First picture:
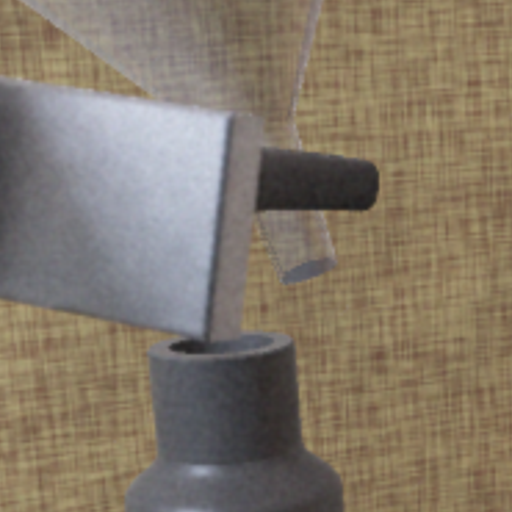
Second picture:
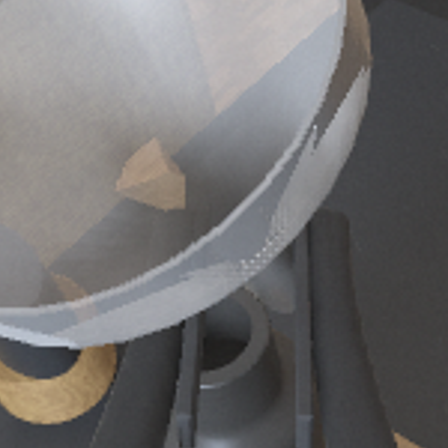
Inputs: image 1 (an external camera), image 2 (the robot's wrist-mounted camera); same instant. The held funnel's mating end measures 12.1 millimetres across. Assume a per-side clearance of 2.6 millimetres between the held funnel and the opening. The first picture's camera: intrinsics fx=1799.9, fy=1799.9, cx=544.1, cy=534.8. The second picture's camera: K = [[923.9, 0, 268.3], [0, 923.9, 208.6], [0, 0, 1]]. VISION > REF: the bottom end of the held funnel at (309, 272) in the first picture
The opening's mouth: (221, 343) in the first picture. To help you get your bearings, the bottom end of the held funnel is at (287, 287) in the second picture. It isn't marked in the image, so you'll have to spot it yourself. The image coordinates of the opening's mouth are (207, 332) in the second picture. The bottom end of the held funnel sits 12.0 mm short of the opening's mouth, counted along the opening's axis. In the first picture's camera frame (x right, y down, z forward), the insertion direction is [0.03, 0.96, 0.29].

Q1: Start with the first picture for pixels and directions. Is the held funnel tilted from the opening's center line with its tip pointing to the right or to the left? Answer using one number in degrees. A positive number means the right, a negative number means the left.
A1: 16.2
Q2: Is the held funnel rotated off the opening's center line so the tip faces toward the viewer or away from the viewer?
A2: Away
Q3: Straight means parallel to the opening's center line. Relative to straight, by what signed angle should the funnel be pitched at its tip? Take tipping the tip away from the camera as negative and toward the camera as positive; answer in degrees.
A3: +4.1°
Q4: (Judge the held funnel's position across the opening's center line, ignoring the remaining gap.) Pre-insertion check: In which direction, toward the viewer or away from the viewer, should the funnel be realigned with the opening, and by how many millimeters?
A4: Away from the viewer, 8.1 mm
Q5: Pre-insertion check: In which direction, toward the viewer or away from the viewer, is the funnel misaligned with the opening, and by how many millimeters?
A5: Toward the viewer, 8.1 mm
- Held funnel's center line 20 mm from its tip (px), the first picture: (264, 151)
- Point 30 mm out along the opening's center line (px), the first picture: (205, 157)
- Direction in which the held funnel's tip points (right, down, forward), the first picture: [0.30, 0.87, 0.38]
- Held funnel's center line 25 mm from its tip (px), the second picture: (234, 227)
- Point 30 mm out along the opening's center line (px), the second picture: (172, 234)
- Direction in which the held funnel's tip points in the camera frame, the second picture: [0.35, 0.44, 0.83]
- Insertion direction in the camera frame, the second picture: [0.15, 0.64, 0.75]
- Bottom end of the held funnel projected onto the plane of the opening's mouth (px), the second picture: (295, 323)
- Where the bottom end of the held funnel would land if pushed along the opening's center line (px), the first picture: (314, 347)
